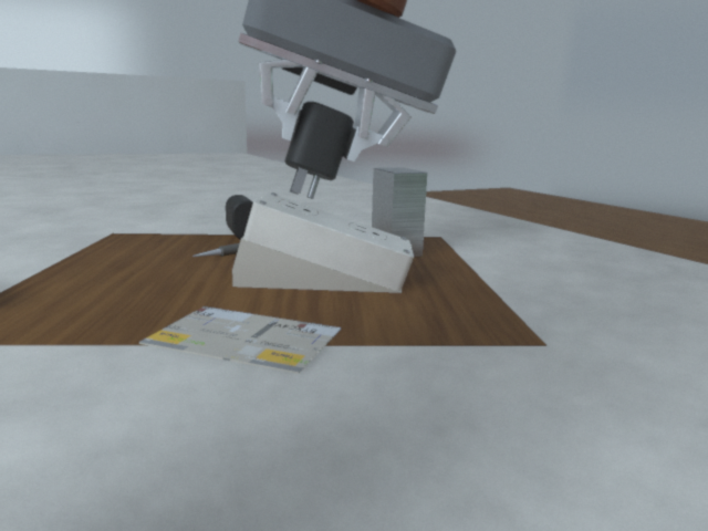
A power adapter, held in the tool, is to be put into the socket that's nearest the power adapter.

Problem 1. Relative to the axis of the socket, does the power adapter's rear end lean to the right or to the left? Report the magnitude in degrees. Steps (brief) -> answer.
Tip at (301, 195)
50 mm back along its center line: (324, 125)
If it were straight, that would be at (323, 123)
The difference has a component of 1.3 px to the right
At about 1.5 px/mm, that's 1.3 / 1.5 = 0.9 mm
Its rear end leans asin(0.9 / 50) = 1° that way, so its tip points to the left
Answer: 1 degree right
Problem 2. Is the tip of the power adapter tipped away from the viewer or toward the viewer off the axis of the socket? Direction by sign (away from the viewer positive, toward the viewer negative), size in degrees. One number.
-15
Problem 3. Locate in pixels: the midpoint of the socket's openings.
(298, 207)
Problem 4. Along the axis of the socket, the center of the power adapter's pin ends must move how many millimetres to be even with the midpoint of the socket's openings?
9.1 mm
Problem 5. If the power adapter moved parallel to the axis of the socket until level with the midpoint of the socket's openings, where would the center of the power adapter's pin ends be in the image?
(297, 208)
